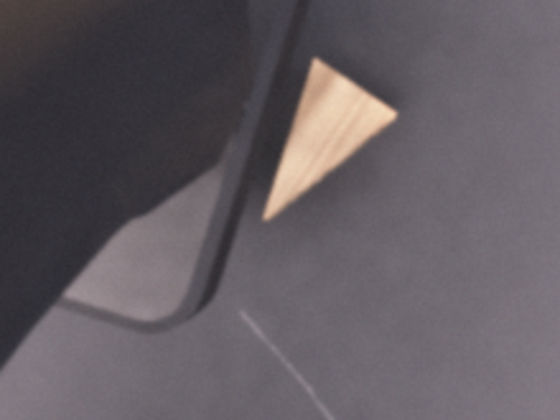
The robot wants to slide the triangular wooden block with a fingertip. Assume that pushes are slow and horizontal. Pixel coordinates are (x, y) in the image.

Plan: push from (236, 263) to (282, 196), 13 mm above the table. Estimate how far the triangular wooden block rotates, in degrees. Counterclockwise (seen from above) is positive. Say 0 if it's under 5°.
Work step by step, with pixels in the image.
In the image, it goes mostly up.
The center of mass is at (326, 132).
The push's line passes through the center of mass.
Pushing up, through the center of mass, slides it with almost no turn.
Answer: 0
